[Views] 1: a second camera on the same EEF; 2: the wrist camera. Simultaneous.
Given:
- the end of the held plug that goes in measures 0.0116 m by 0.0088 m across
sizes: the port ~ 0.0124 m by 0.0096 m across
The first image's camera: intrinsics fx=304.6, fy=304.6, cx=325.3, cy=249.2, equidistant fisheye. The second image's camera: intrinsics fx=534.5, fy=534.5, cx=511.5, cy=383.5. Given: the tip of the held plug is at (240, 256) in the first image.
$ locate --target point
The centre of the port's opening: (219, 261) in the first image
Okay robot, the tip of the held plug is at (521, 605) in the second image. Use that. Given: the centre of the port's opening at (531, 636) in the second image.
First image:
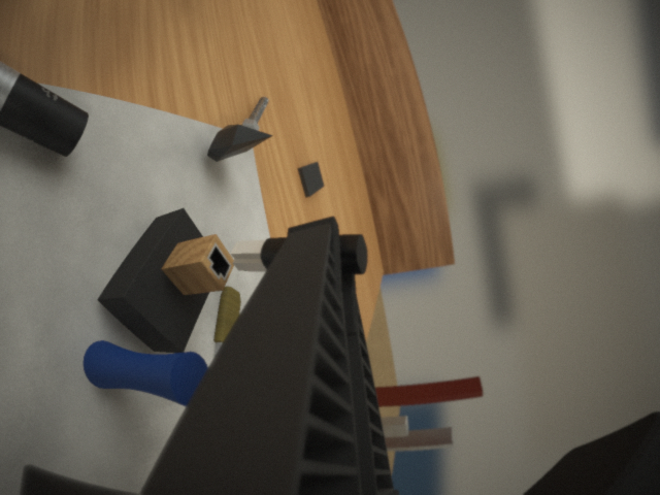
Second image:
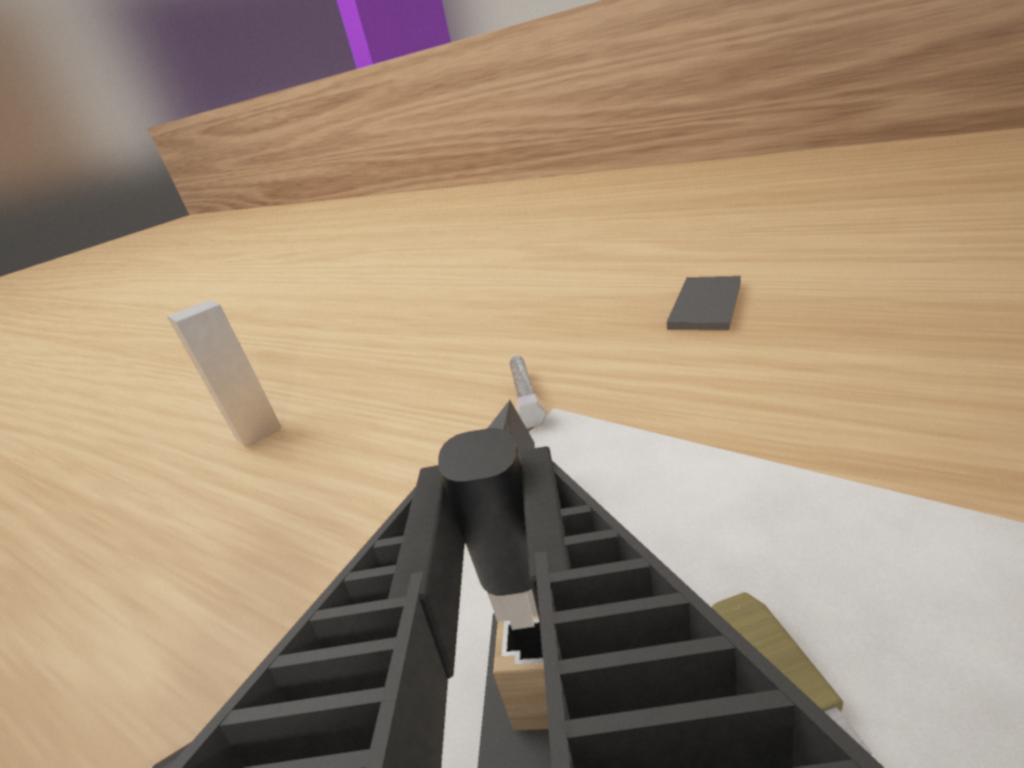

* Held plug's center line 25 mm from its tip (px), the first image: (292, 255)
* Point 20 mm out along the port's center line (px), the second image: (516, 581)
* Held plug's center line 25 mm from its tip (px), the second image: (503, 543)
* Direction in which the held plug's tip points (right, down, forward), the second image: [0.16, 0.77, 0.62]
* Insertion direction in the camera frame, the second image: [0.19, 0.85, 0.49]
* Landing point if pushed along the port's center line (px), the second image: (529, 634)
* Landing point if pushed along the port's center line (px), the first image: (219, 260)

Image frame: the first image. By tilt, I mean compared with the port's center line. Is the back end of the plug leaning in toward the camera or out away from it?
toward

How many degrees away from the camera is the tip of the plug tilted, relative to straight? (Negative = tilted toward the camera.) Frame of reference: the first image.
5°

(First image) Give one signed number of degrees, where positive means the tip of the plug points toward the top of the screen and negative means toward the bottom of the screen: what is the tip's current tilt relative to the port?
7

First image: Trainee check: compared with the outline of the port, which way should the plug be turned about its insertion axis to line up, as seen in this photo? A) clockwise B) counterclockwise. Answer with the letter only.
A
